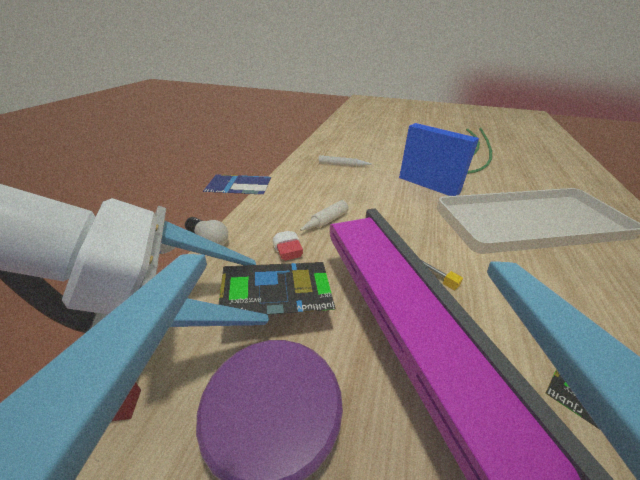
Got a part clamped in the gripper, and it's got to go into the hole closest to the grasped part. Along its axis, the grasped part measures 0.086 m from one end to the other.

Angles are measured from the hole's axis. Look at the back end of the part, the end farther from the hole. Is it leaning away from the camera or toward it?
Away
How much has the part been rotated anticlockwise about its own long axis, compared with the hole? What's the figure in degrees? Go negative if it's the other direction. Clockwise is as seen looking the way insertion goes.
0
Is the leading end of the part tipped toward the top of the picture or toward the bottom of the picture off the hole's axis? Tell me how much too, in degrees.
down, 9°
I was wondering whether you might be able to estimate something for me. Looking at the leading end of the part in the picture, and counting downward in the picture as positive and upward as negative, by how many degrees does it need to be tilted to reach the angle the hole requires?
-9°
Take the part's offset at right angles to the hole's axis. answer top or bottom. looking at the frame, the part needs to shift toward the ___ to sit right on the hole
top
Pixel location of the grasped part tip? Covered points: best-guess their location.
[329, 283]
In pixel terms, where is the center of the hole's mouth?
[343, 251]
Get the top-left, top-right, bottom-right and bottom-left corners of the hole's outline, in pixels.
[332, 231], [357, 272], [356, 275], [332, 234]
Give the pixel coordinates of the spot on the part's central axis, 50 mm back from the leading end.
[267, 287]
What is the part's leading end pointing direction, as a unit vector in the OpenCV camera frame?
[0.98, -0.03, 0.18]
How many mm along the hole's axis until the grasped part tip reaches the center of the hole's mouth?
18.1 mm
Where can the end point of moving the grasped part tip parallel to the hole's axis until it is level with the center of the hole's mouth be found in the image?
[349, 279]
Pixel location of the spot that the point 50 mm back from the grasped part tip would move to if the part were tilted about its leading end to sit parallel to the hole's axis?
[268, 297]
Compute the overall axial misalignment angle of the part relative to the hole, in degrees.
9°
